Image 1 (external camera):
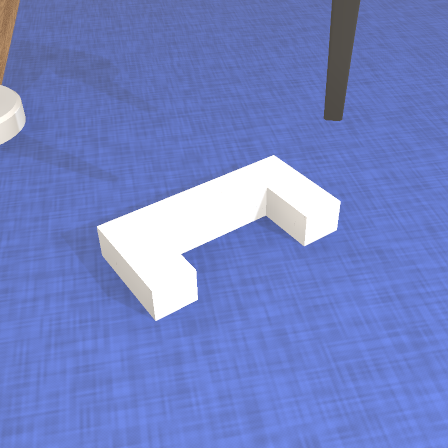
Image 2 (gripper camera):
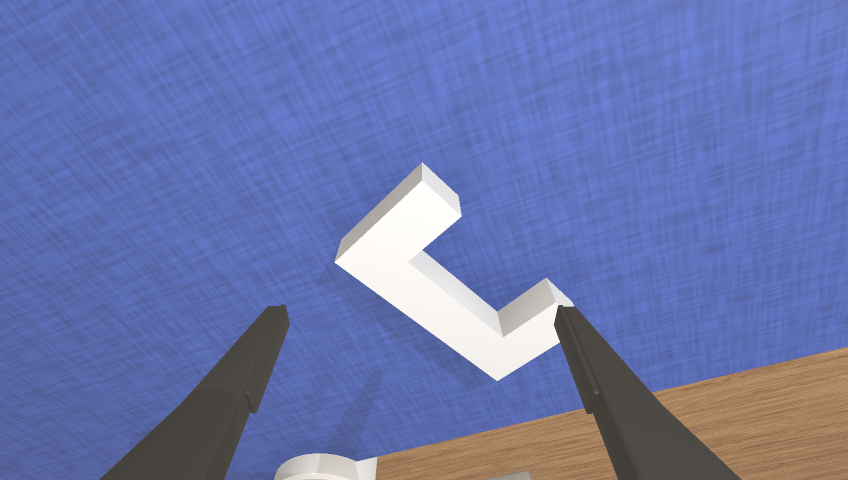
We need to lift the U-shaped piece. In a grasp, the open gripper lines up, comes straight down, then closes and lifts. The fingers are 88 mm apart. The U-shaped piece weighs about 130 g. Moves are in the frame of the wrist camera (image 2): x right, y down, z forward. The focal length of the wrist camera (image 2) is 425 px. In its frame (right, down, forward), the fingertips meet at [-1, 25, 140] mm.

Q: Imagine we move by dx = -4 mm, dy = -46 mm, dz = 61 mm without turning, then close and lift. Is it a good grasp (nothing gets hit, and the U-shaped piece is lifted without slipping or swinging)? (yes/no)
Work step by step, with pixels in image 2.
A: Open fingertips: [321, 194] and [507, 194]
Their height above the table: 31 mm
Way in: clear.
Between the pads: nothing. They close 7 mm short of it.
Answer: no
